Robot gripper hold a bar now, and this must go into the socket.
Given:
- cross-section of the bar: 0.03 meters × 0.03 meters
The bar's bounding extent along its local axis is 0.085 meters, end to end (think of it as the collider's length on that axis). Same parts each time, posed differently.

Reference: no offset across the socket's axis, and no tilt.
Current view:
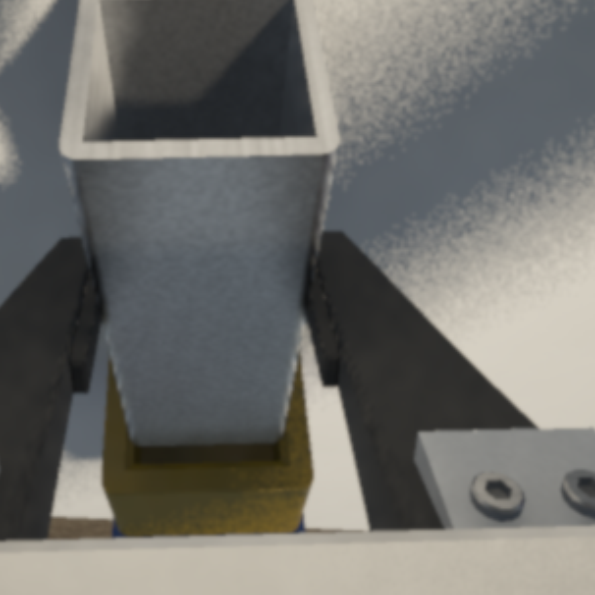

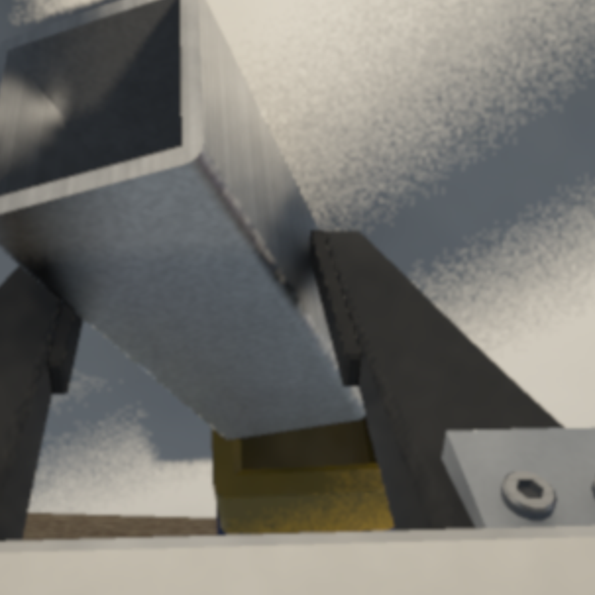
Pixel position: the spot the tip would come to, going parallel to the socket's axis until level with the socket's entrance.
[283, 395]
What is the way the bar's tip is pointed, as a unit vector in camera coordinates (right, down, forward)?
[0.36, 0.55, 0.75]
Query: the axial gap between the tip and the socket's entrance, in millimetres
20

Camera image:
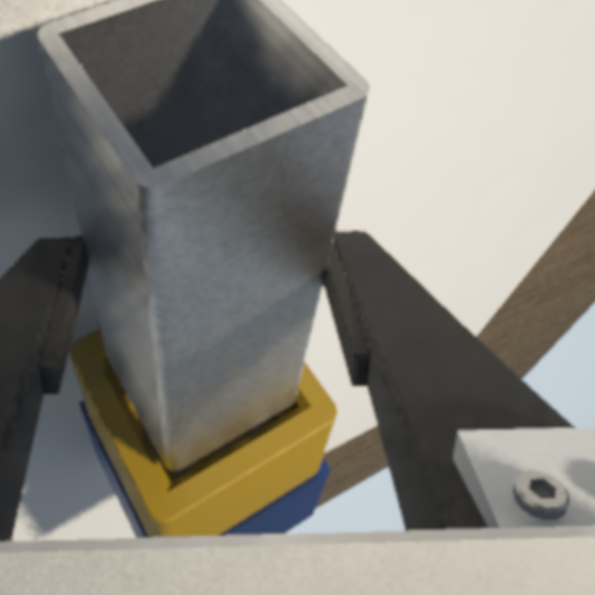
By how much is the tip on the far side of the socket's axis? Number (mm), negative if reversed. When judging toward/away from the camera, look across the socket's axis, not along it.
0
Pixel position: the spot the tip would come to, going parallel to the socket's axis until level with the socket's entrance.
[199, 378]
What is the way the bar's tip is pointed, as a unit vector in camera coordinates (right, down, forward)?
[-0.01, 0.64, 0.77]
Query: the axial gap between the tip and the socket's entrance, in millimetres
2

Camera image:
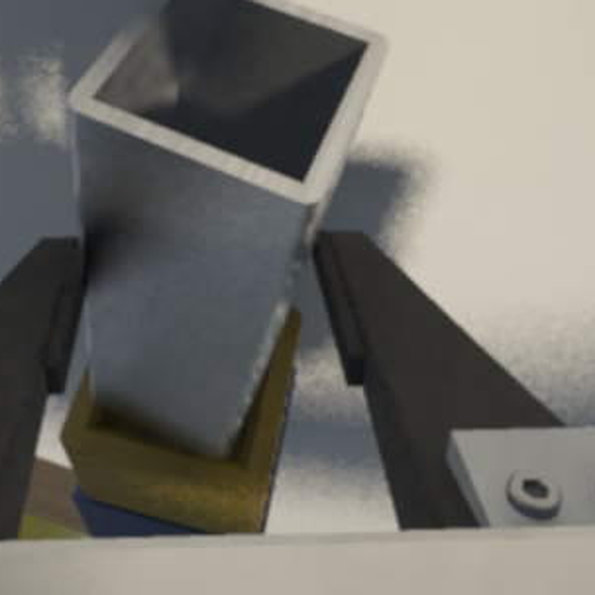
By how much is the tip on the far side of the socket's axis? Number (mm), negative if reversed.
0
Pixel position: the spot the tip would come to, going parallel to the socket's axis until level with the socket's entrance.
[187, 373]
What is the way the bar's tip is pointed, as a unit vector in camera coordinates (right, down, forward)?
[-0.09, 0.61, 0.78]
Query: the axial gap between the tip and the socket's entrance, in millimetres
3

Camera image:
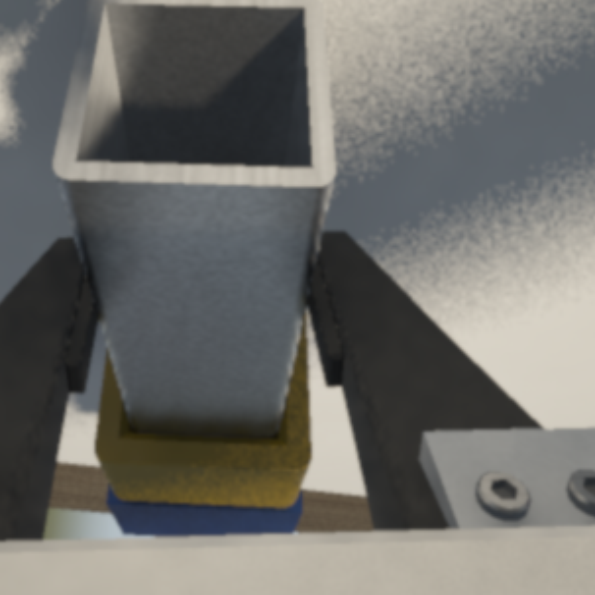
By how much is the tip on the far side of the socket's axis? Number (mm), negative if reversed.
0
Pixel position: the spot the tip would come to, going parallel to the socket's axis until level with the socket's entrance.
[207, 361]
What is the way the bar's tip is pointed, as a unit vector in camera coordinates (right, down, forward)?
[0.01, 0.59, 0.81]
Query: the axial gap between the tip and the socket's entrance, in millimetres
0

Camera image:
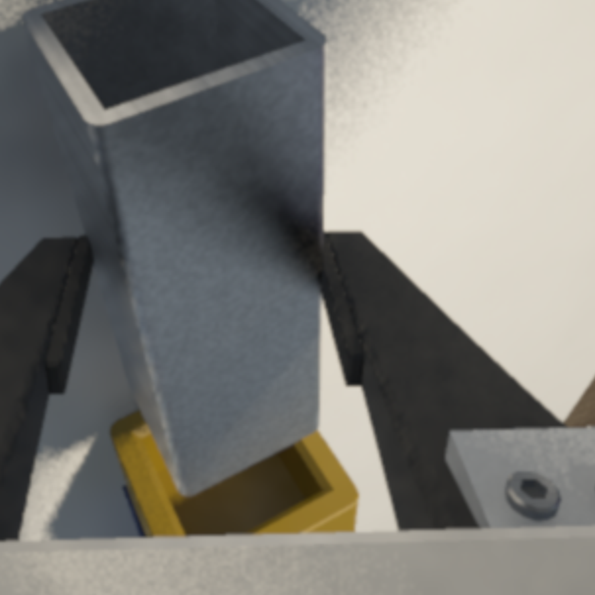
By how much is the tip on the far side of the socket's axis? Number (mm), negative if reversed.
0
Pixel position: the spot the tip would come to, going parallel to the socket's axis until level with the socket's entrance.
[227, 459]
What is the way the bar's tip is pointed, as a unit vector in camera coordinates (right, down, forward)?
[0.09, 0.74, 0.66]
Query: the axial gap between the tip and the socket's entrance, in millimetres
24

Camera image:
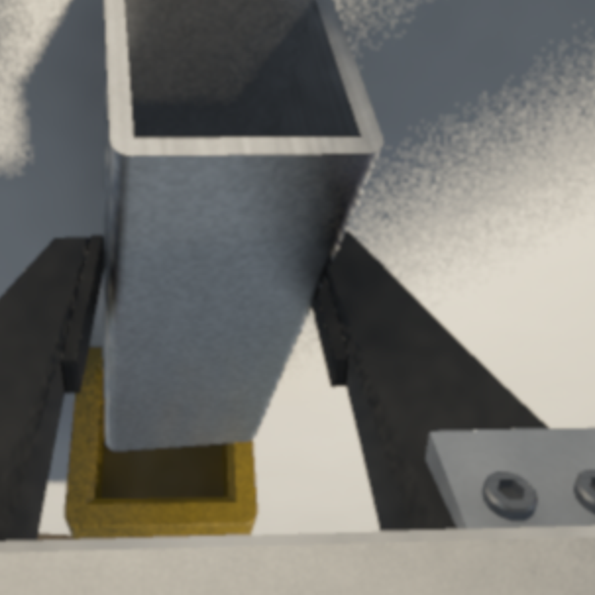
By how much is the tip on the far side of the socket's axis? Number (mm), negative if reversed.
0
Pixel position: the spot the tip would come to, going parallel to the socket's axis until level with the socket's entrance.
[176, 426]
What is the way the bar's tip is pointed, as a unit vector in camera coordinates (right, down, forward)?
[-0.11, 0.64, 0.76]
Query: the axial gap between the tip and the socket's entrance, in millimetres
29

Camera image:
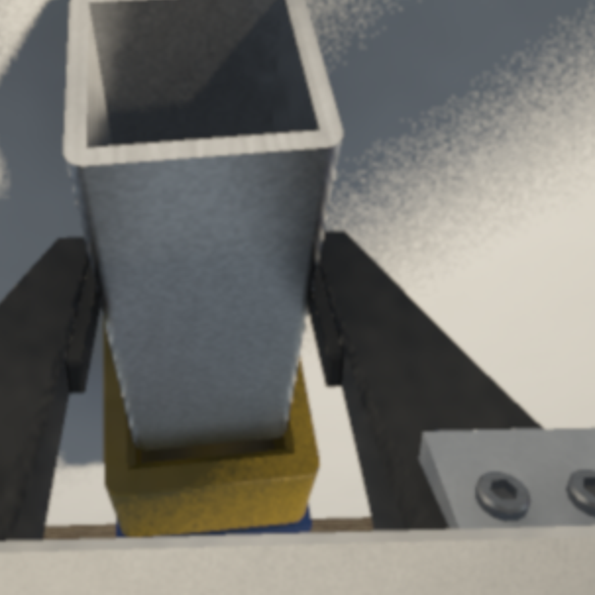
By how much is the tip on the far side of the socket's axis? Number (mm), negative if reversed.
0
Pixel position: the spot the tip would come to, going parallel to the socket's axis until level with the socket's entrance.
[204, 381]
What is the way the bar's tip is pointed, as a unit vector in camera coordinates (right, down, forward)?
[0.01, 0.64, 0.77]
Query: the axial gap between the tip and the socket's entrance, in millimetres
5
